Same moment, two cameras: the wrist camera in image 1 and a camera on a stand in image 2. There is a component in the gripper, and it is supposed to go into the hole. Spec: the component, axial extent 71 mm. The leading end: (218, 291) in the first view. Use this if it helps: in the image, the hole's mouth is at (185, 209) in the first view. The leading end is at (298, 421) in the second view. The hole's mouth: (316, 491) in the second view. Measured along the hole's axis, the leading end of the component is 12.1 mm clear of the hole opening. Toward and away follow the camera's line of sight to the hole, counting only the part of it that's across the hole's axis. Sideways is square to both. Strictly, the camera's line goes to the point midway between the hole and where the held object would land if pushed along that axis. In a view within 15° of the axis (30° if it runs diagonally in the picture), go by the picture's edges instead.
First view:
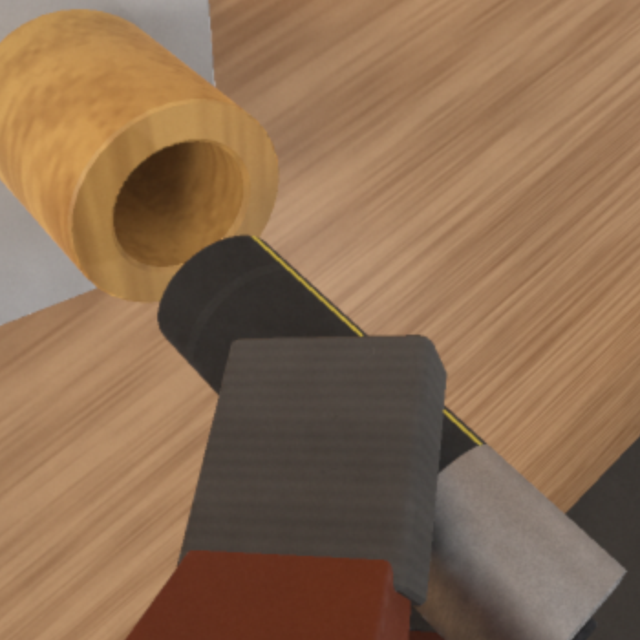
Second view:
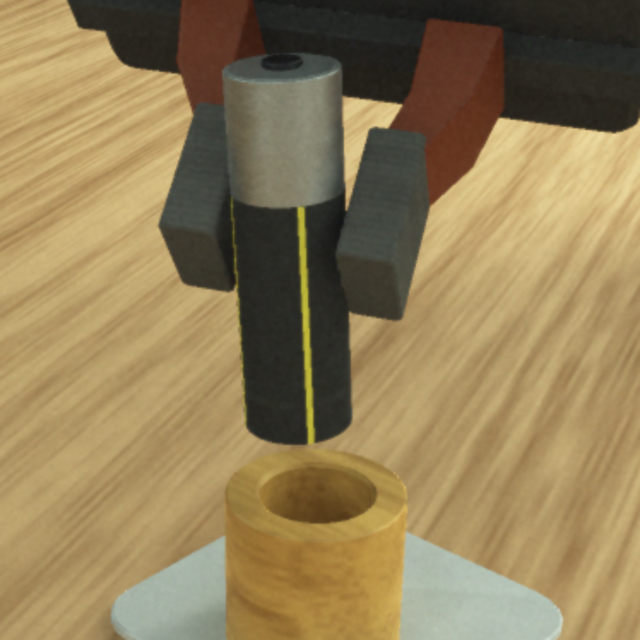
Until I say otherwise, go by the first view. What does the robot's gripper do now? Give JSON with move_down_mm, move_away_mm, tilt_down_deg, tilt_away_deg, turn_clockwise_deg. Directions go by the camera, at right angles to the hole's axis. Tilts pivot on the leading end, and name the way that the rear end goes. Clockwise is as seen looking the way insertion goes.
{"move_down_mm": -5.5, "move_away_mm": -4.9, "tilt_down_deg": 0, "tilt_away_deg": -4, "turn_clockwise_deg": 0}
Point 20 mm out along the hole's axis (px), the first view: (260, 280)
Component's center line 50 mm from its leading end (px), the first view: (449, 520)
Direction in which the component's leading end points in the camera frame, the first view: [-0.70, -0.61, 0.37]
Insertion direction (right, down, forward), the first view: [-0.69, -0.59, 0.43]
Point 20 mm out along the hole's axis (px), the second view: (318, 400)
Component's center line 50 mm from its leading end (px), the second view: (286, 175)
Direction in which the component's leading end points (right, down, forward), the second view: [0.05, 0.90, 0.43]
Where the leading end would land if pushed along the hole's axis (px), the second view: (297, 475)
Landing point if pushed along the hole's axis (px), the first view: (176, 249)
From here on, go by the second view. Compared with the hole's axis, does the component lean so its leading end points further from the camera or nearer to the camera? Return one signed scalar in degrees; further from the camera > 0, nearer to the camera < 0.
-1
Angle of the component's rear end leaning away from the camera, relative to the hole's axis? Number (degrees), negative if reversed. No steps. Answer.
1
